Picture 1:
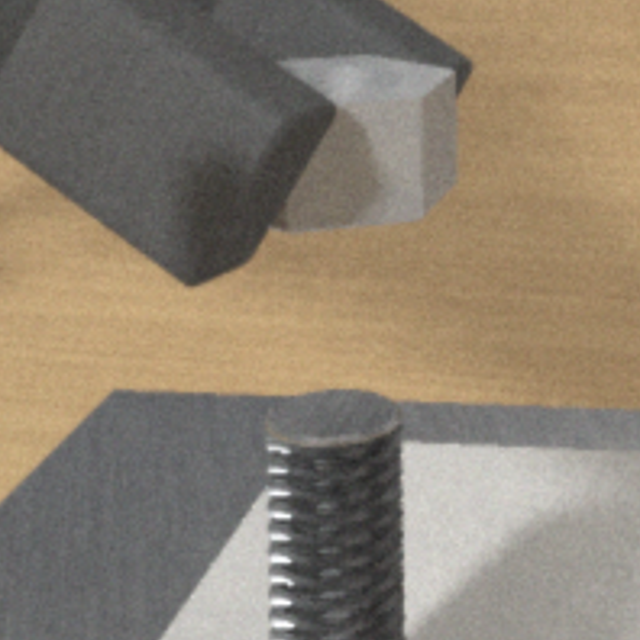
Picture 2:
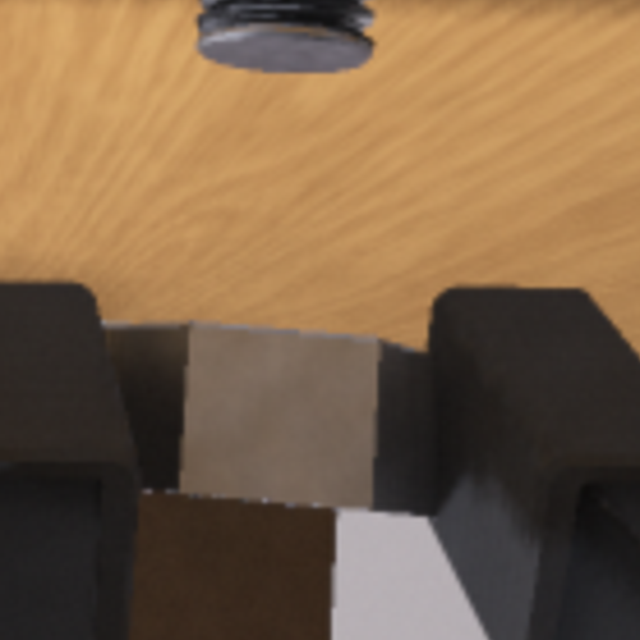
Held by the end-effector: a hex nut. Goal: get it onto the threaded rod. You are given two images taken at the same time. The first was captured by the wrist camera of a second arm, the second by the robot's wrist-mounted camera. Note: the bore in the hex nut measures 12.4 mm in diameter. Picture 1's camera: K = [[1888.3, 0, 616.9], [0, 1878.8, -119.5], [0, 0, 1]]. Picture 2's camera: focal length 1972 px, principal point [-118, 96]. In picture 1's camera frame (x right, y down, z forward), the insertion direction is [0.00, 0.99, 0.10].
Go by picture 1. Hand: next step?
It's lined up and straight, so guide it straight on.
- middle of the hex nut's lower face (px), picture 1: [330, 197]
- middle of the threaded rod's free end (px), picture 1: [333, 412]
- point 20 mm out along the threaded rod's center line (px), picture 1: [330, 184]
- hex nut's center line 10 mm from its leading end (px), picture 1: [328, 82]
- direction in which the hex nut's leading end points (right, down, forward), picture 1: [0.00, 0.99, 0.10]
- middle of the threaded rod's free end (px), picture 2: [283, 56]
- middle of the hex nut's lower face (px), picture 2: [266, 340]
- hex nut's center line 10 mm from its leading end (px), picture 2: [257, 497]
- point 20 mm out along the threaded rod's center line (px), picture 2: [265, 358]
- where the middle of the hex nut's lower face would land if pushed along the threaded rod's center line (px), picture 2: [283, 56]
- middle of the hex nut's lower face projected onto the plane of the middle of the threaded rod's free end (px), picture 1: [333, 412]
